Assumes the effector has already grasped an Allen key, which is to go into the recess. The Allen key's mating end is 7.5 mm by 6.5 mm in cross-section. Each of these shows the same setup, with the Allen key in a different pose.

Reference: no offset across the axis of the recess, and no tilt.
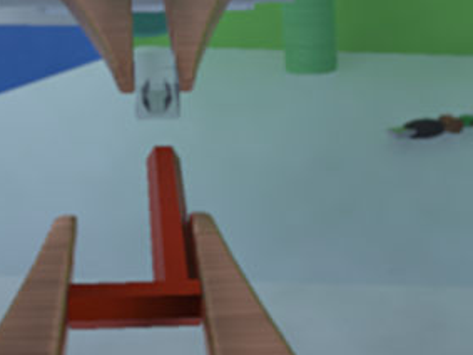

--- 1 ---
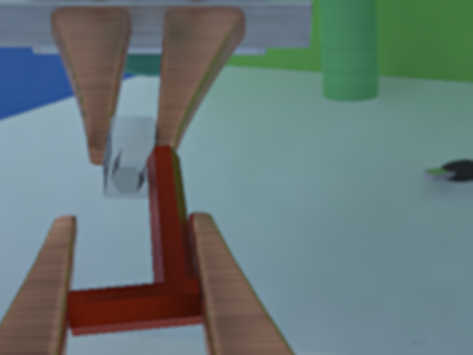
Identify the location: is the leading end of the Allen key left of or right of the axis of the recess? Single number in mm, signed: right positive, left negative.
7
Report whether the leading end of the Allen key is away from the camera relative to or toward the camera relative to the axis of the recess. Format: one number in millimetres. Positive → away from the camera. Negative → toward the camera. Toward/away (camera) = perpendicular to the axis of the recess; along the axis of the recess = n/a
-7
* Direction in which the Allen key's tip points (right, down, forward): [-0.04, -0.39, 0.92]

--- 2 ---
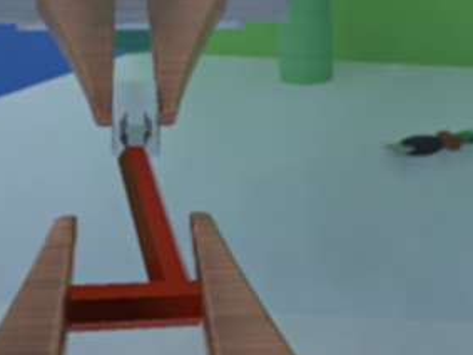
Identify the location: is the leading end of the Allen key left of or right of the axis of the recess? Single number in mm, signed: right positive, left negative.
-1
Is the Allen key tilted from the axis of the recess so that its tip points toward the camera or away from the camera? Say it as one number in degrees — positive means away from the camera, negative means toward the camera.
-0.5
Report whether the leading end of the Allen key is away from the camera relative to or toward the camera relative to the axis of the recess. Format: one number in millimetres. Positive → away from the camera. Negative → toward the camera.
-2
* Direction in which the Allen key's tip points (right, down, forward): [-0.16, -0.39, 0.90]

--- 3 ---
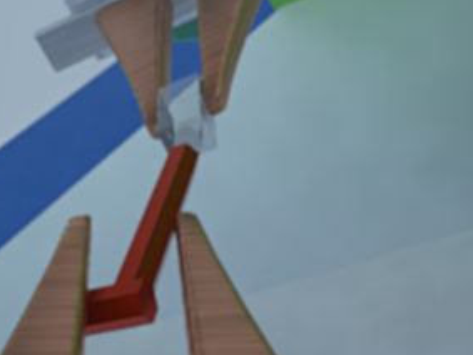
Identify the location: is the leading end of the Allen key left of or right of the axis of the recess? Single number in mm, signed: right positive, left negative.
-1
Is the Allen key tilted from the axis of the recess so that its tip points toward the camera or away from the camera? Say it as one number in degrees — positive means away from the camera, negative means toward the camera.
0.8
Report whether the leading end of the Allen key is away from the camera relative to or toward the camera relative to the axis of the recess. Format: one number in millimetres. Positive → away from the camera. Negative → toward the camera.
-1
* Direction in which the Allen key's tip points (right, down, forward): [0.22, -0.41, 0.89]

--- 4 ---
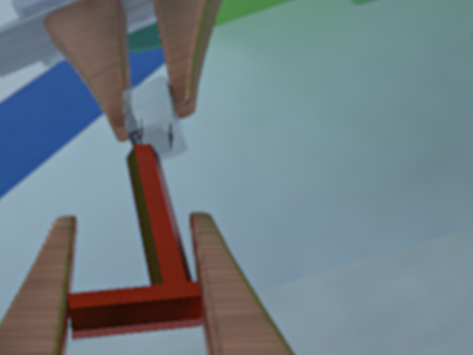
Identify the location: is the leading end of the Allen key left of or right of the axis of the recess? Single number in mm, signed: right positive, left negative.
-4
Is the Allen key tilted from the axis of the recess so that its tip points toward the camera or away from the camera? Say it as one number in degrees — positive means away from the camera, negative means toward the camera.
-1.3
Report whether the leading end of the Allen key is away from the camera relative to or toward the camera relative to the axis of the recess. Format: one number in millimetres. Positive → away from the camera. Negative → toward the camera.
1
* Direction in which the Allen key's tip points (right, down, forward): [-0.13, -0.41, 0.90]

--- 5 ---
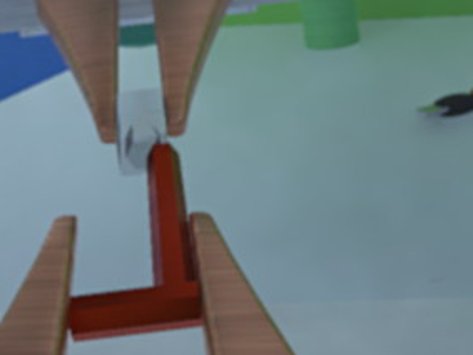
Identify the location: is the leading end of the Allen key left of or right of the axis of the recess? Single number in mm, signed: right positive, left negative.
4
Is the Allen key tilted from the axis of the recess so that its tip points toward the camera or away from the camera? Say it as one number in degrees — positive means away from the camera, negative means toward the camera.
0.6
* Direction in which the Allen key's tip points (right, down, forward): [-0.04, -0.41, 0.91]

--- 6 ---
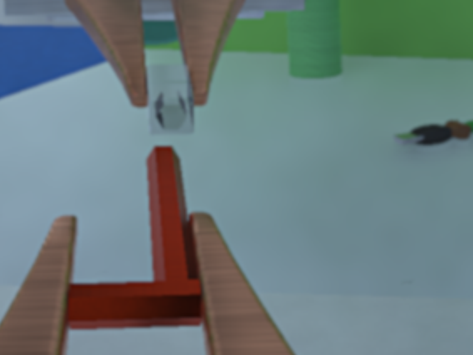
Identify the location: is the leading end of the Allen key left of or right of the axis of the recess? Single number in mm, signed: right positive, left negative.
-3
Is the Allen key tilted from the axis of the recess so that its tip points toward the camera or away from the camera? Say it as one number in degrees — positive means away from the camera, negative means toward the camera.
0.0
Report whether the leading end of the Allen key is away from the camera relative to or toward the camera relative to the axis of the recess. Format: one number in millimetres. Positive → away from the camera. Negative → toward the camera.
-2
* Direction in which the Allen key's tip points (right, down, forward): [-0.04, -0.39, 0.92]

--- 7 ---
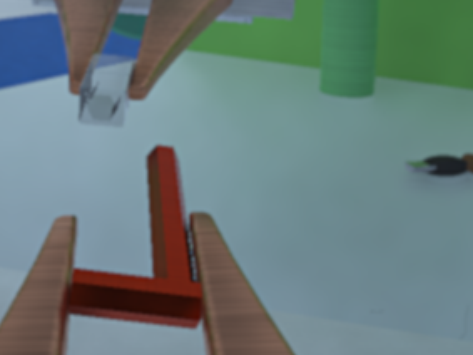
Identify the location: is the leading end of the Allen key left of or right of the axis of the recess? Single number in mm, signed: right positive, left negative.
17
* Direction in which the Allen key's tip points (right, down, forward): [-0.04, -0.39, 0.92]
